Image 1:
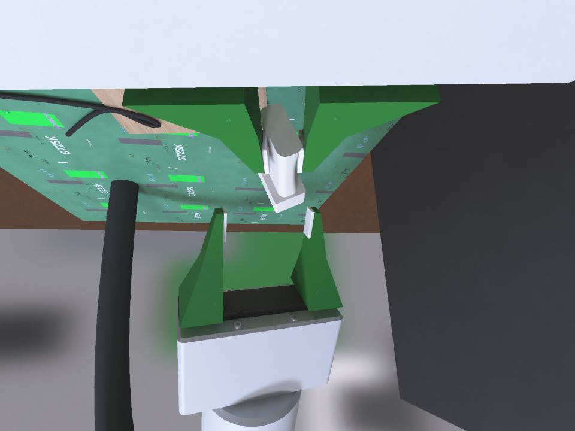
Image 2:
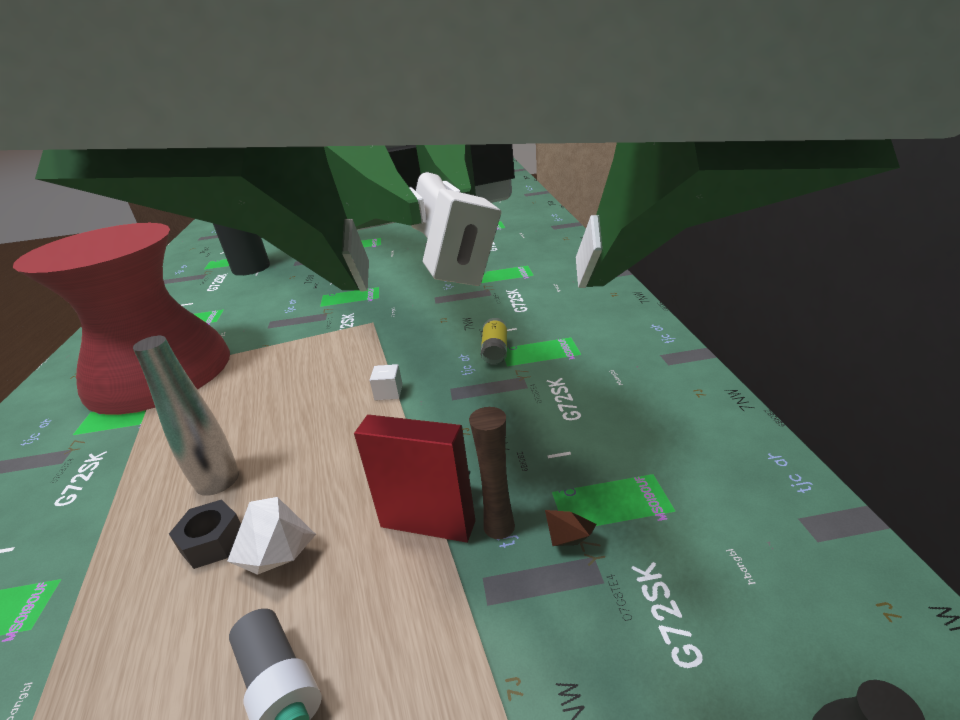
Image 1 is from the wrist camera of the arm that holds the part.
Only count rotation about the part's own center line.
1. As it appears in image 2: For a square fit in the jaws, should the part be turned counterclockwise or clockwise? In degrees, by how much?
Counterclockwise, 22.7°
